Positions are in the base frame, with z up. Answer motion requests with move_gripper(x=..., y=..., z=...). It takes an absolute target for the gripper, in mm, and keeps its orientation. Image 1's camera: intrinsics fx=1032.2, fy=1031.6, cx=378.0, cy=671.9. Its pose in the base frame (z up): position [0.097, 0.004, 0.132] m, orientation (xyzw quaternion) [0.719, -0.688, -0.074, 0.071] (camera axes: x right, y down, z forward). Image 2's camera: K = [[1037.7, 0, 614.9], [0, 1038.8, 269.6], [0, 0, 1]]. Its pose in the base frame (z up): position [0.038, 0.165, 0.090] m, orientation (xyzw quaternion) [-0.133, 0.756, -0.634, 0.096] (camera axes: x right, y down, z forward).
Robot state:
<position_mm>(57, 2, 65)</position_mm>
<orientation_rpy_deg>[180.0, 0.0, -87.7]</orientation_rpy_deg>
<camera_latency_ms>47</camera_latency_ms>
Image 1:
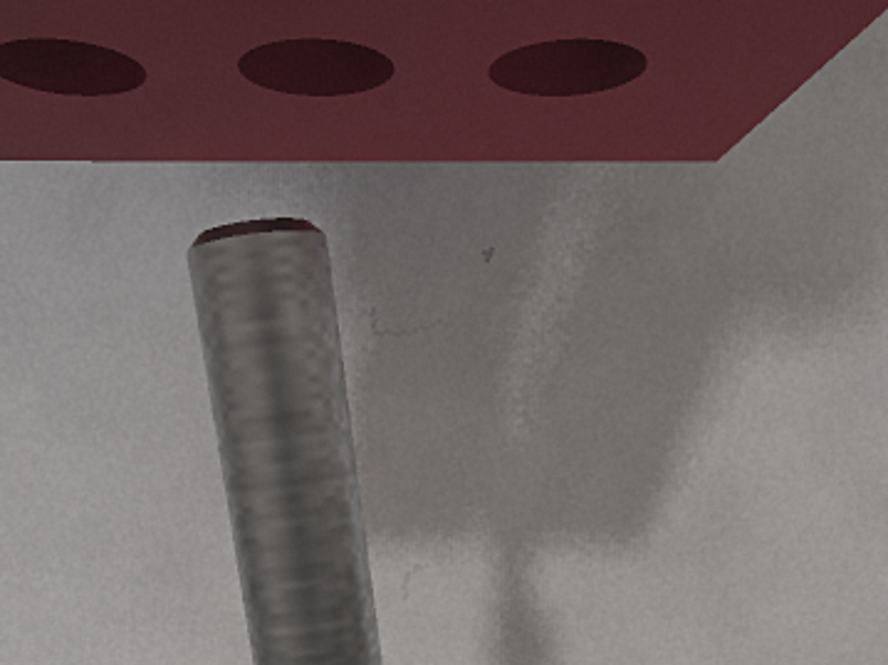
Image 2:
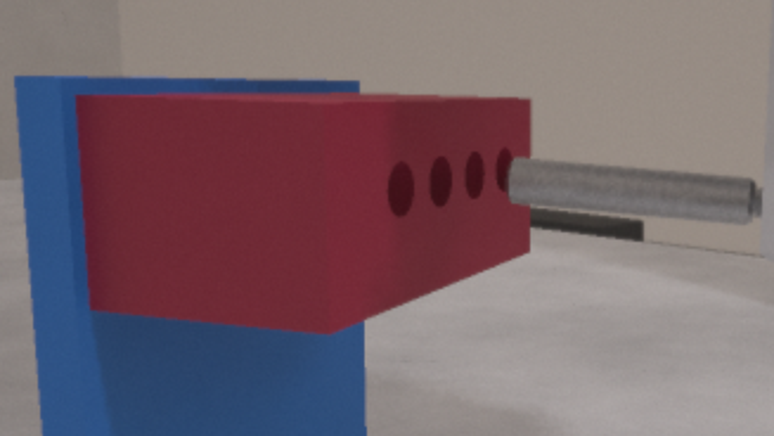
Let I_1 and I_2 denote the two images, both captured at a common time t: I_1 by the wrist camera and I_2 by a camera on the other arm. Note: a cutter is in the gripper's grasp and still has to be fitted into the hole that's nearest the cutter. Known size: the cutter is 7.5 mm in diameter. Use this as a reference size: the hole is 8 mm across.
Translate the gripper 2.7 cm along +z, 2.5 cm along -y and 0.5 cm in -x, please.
move_gripper(x=52, y=-23, z=92)
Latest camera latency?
47 ms
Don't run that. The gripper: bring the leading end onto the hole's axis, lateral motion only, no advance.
move_gripper(x=57, y=-1, z=65)
